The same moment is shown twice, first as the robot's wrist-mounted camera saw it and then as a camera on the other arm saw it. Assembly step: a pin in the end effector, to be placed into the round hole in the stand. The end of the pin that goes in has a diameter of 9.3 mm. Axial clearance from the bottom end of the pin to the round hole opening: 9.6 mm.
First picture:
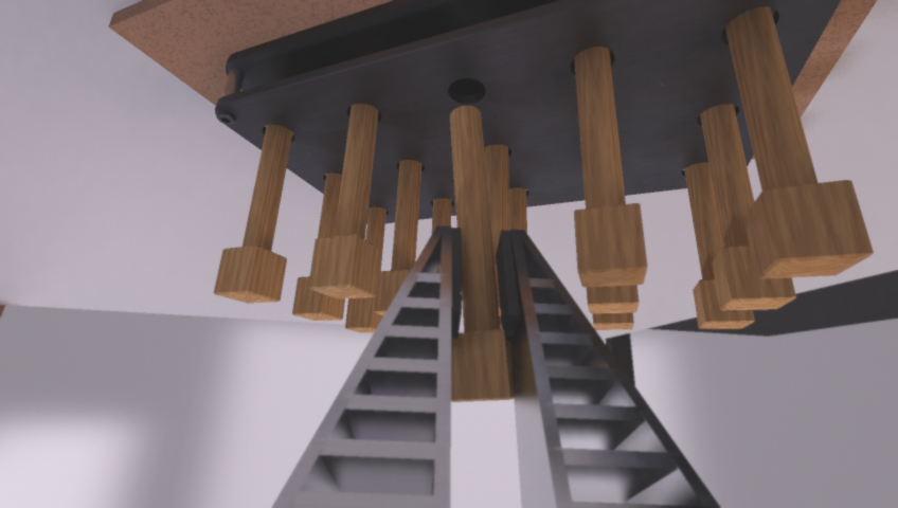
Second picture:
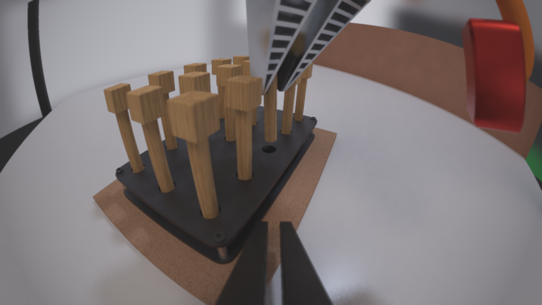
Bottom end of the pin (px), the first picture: [465, 115]
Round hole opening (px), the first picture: [466, 91]
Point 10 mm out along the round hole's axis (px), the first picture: [466, 118]
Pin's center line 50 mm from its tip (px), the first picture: [477, 275]
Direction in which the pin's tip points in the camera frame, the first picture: [-0.05, -0.95, 0.32]
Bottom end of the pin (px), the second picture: [270, 138]
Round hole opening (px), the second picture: [269, 149]
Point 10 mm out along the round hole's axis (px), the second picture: [269, 138]
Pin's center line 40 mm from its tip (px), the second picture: [270, 89]
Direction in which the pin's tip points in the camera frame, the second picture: [0.01, 0.81, 0.58]
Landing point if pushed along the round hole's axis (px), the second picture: [270, 149]
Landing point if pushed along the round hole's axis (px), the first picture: [466, 89]

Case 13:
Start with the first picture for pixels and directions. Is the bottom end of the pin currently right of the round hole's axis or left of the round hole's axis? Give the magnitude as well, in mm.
Left, 0.3 mm

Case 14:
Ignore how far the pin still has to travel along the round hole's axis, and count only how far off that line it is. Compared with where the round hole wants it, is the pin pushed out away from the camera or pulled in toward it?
Pulled in

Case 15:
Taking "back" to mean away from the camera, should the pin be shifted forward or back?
back

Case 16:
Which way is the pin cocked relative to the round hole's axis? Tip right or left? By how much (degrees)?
Left, 5°

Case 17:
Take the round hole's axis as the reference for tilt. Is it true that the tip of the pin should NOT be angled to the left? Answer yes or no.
yes

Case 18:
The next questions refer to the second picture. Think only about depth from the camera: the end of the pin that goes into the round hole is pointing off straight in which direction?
Away from the camera

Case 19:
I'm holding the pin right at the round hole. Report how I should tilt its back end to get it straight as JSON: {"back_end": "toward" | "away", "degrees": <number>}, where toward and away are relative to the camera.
{"back_end": "away", "degrees": 4}
